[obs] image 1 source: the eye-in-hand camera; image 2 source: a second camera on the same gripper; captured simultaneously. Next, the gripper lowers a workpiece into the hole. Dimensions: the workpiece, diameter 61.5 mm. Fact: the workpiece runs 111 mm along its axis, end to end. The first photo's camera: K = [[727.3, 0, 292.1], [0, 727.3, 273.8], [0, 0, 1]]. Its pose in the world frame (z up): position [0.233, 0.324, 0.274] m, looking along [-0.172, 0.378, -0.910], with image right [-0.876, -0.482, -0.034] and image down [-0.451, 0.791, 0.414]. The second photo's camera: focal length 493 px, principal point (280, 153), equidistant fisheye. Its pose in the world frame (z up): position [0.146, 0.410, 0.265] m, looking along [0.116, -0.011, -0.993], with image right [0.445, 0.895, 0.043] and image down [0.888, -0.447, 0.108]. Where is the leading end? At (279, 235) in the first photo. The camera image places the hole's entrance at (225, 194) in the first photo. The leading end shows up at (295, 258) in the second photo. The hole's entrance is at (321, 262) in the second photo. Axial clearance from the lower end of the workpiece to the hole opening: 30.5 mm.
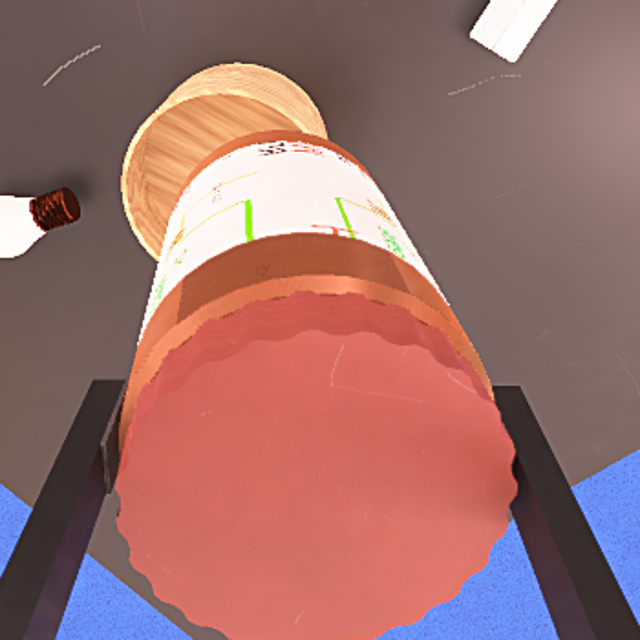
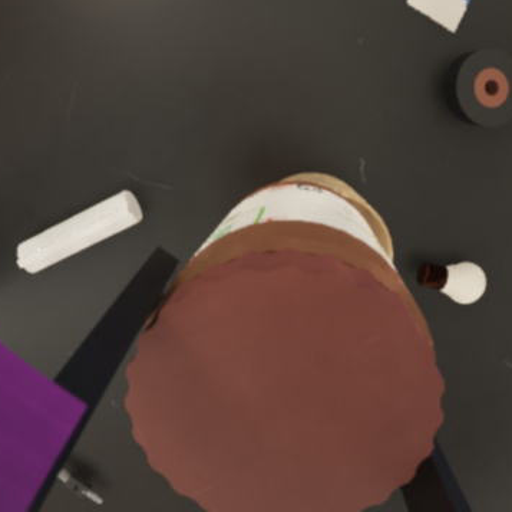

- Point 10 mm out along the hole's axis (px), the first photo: (222, 204)
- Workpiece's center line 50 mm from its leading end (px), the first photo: (290, 315)
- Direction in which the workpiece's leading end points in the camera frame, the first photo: [-0.07, -0.40, 0.91]
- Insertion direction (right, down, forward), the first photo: [0.03, -0.41, 0.91]
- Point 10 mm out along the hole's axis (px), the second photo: (324, 269)
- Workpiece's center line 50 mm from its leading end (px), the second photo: (291, 303)
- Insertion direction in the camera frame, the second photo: [-0.04, -0.11, 0.99]
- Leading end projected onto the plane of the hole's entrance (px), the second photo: (290, 237)
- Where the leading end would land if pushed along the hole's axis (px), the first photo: (283, 201)
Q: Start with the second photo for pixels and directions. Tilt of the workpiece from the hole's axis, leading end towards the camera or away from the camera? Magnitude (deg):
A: Away, 4.3°
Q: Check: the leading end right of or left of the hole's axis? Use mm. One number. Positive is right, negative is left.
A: -10.0
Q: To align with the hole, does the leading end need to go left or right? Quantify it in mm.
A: Right, 10.0 mm
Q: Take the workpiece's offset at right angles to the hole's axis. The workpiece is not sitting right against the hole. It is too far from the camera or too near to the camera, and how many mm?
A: Too near to the camera, by 15.9 mm.
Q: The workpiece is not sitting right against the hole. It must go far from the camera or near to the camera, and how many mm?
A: Far from the camera, by 15.9 mm.
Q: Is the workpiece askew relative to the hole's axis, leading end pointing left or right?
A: Right
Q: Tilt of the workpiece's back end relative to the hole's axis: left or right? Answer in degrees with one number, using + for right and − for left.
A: -4.1
